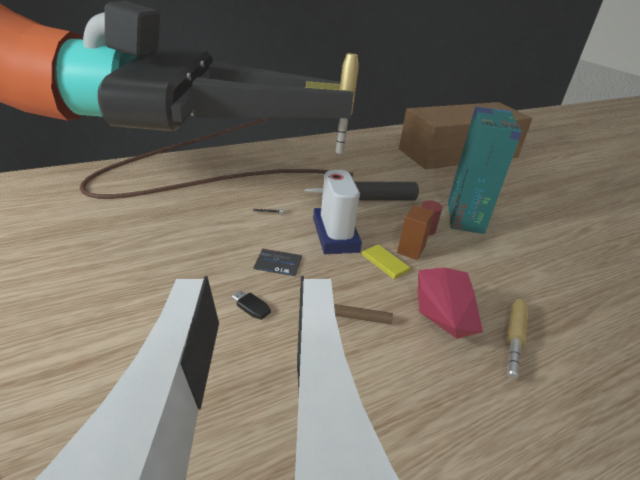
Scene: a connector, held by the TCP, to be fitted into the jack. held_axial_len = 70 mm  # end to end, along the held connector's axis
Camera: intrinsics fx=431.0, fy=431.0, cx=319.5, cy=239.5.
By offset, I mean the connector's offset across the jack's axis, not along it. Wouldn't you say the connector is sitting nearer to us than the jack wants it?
Yes

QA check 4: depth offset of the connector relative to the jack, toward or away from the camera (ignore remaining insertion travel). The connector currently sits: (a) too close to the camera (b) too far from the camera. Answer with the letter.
a

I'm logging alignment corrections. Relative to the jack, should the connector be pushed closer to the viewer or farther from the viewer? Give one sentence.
It should be pushed farther from the viewer.

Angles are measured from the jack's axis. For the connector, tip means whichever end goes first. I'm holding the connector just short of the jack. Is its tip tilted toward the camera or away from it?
Toward the camera.

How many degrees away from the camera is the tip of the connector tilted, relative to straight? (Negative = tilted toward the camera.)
-5°
